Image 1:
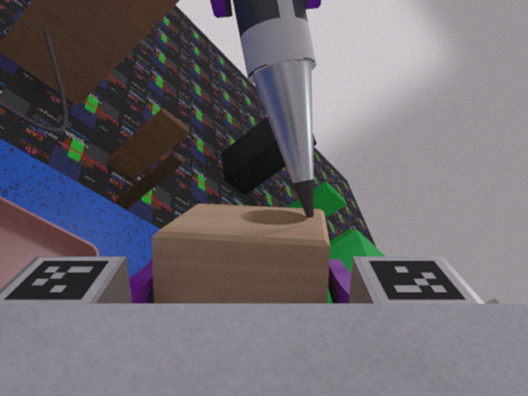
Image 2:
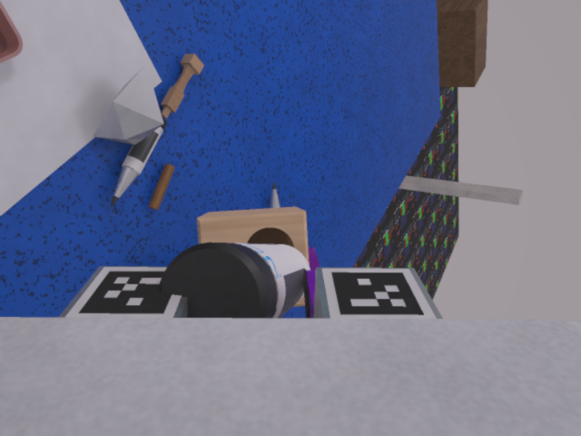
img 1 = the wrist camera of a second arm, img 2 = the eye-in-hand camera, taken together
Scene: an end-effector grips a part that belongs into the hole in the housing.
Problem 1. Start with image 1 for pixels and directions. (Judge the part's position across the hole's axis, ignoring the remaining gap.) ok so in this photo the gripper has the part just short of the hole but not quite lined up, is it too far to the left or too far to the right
too far to the right
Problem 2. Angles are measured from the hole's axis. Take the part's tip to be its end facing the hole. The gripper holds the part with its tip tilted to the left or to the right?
The tip is tilted to the right.
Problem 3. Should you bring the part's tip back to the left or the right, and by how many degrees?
The left, 13°
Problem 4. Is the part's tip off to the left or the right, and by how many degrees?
The right, 13°
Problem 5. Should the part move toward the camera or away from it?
away
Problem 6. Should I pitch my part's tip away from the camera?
Yes.
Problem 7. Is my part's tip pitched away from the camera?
No.
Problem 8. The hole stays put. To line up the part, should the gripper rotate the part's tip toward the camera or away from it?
Rotate the tip 9° away from the camera.
